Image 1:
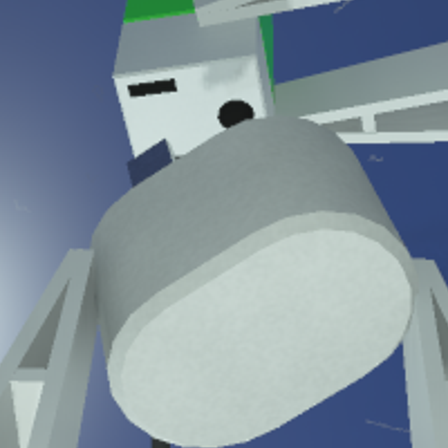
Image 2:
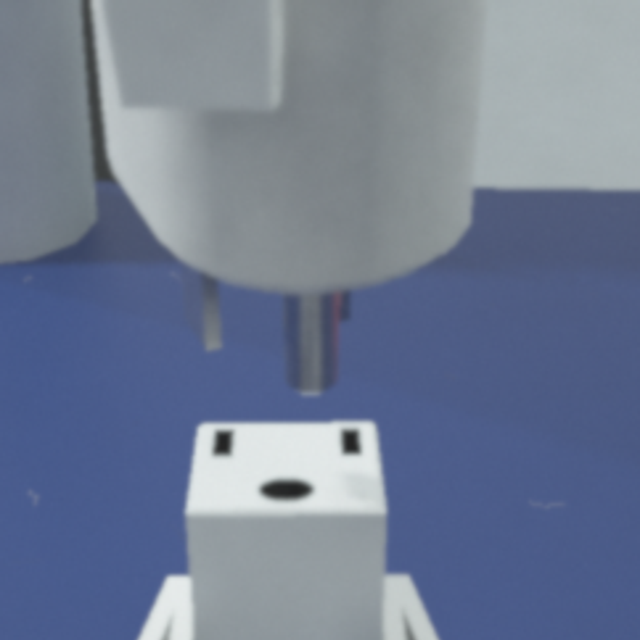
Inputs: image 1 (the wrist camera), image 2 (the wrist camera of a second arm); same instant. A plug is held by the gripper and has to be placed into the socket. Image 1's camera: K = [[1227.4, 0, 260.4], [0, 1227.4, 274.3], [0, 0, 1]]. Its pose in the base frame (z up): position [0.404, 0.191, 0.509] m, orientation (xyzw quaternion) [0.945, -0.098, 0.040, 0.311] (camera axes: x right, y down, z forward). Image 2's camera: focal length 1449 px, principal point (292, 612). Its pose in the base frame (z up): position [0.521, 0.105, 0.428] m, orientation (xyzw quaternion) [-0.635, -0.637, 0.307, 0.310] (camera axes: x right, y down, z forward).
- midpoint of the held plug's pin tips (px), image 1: (205, 164)
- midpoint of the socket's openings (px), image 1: (196, 121)
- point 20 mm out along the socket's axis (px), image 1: (190, 200)
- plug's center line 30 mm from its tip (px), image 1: (250, 294)
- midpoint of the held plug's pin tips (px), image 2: (287, 349)
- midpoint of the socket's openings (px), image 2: (286, 463)
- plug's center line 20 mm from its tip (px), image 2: (283, 140)
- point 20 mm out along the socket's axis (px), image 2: (283, 259)
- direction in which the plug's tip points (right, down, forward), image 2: [0.01, 0.74, 0.68]
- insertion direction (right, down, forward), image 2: [0.01, 0.86, 0.50]
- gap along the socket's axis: 12 mm
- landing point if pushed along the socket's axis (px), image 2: (288, 471)
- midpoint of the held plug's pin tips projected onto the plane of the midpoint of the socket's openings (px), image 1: (208, 118)
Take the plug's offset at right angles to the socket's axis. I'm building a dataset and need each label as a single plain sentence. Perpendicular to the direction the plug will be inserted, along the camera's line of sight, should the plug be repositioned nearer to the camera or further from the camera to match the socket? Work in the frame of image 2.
It should be repositioned further from the camera.
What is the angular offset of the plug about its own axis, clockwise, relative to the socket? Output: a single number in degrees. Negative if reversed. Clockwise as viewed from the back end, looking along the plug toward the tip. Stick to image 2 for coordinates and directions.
-21.5
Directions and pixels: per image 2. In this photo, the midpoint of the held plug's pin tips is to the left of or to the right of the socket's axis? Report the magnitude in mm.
0 mm
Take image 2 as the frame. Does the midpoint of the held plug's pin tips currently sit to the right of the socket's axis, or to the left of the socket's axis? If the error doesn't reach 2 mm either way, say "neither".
neither
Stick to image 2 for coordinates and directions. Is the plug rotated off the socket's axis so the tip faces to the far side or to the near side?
far side
